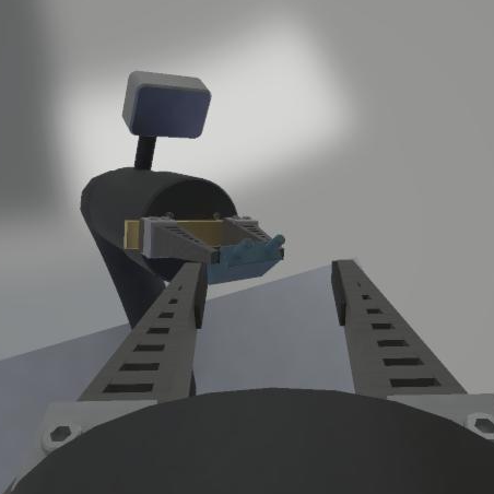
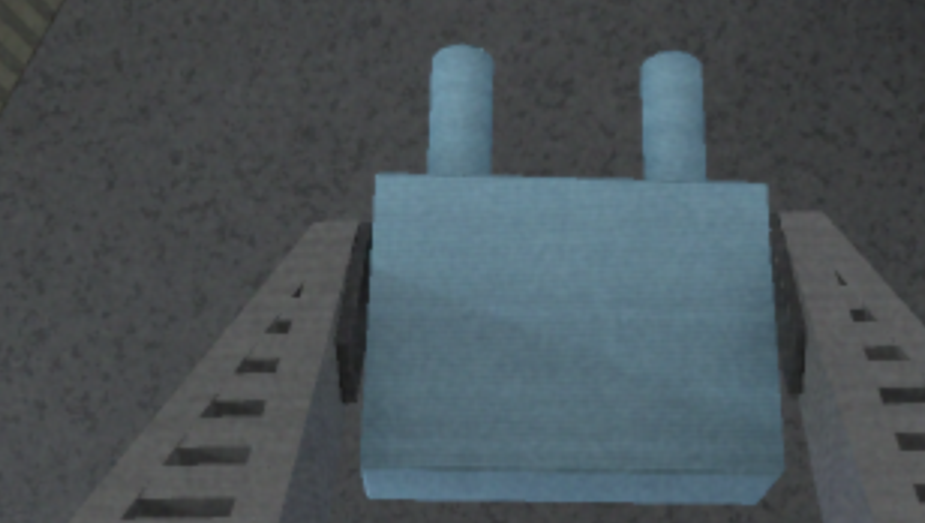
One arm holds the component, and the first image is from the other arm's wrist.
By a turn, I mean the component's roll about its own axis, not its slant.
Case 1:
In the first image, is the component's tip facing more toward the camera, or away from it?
Toward

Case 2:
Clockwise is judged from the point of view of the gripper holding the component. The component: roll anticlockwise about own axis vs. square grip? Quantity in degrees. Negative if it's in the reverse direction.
-5

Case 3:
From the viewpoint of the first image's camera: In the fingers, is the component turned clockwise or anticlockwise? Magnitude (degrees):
5 degrees anticlockwise
